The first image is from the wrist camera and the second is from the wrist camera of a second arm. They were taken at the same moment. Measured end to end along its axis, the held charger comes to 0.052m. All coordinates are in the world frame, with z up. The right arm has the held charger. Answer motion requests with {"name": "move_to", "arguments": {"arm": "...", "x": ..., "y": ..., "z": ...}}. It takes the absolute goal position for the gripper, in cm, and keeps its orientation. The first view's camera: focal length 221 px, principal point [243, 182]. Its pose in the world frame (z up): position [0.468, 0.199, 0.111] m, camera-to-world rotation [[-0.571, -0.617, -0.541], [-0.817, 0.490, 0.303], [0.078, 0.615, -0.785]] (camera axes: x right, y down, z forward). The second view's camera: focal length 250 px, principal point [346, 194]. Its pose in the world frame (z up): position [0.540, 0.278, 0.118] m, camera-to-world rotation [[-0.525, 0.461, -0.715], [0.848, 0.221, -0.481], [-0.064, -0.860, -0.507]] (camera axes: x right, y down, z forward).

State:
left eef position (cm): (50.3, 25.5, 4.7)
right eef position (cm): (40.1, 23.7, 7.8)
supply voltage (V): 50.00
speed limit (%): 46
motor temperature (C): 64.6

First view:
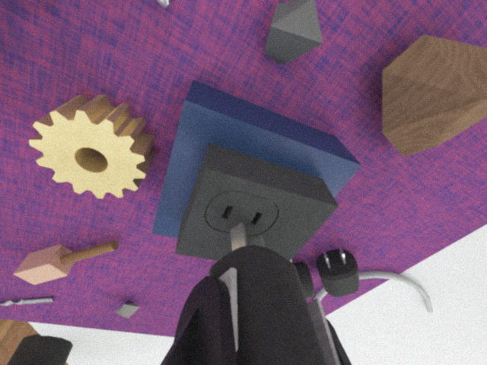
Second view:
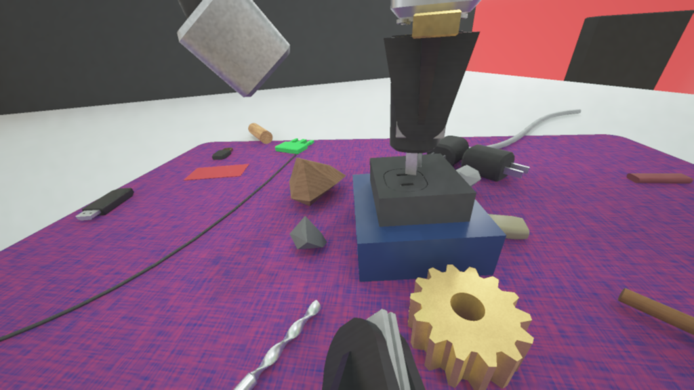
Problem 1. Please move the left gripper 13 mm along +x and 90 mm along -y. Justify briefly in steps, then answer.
Now at (50.3, 25.5, 4.7)
Move by (1.3, -9.0, 0.0)
x: 50.3 + 1.3 = 51.6
y: 25.5 - 9.0 = 16.5
z: 4.7 + 0.0 = 4.7
=> {"name": "move_to", "arguments": {"arm": "left", "x": 51.6, "y": 16.5, "z": 4.7}}
